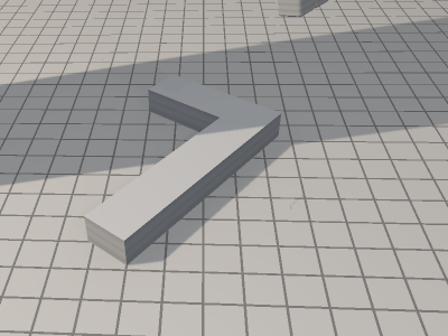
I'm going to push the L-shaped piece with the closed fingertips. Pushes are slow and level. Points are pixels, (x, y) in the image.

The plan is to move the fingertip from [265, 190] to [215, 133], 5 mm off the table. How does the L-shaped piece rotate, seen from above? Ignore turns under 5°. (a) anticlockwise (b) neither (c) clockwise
a
